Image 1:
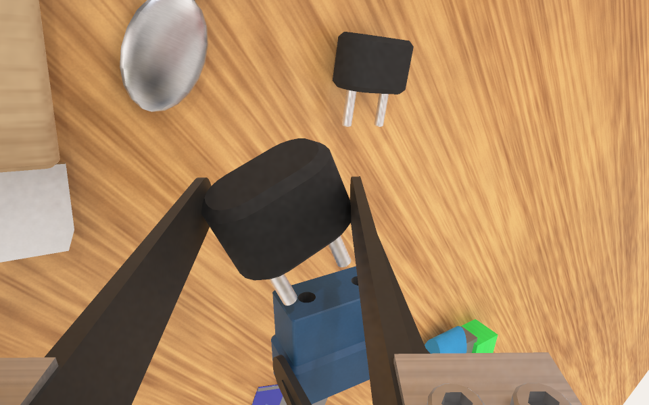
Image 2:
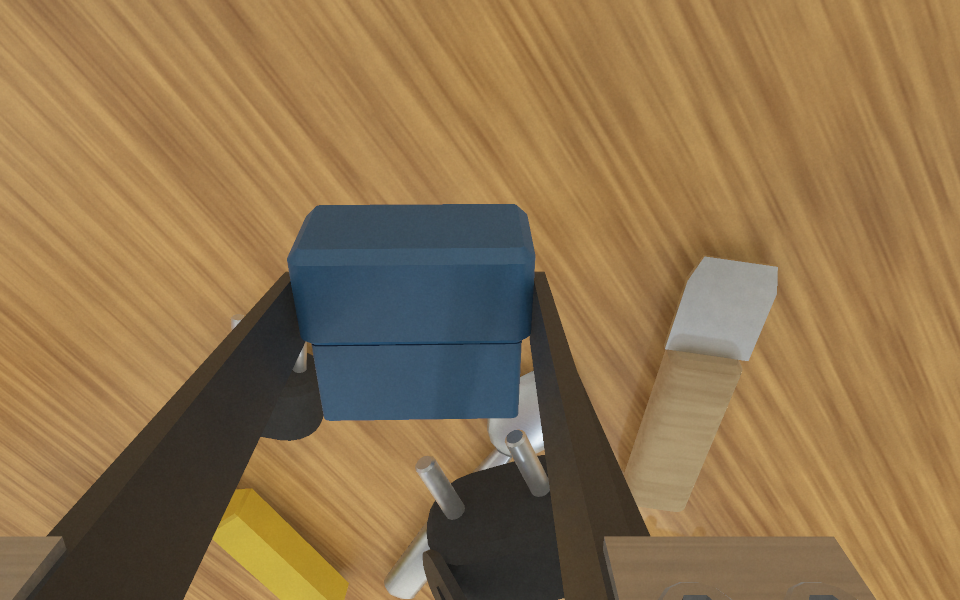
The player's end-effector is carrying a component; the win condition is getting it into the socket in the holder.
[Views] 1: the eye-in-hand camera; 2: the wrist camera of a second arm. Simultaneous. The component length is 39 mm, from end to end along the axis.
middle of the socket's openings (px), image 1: (333, 288)
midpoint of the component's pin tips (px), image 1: (318, 281)
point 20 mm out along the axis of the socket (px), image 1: (334, 233)
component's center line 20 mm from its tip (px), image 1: (291, 230)
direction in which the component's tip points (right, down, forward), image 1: [0.34, 0.77, 0.53]
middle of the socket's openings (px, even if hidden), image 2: (423, 390)
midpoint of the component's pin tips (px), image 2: (468, 449)
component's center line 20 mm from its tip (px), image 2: (504, 511)
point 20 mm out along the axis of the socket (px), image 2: (427, 462)
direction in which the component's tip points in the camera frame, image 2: [-0.37, -0.77, -0.52]
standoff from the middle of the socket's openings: 10 mm
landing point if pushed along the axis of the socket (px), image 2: (468, 413)
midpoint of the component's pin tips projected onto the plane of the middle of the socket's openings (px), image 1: (318, 308)
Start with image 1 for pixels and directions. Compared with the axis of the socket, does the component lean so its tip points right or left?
right
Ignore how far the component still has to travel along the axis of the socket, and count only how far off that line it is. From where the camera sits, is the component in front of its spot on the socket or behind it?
in front
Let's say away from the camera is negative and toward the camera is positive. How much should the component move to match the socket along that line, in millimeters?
-10 mm
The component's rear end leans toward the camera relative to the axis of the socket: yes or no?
yes
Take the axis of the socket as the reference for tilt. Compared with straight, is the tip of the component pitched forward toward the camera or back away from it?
The tip is pitched back away from the camera.
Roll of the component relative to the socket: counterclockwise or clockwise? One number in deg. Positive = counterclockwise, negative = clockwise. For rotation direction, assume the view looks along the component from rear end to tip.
1
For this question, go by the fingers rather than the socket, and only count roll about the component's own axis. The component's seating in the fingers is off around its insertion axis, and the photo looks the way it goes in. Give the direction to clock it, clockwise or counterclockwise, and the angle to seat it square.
clockwise, 29°
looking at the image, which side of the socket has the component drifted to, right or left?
left
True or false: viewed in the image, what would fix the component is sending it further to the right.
True
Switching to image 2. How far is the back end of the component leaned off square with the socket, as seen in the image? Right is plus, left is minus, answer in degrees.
22°
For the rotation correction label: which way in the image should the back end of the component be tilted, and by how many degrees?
Left, 22°
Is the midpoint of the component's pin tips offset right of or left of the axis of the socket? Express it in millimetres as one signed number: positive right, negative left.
8
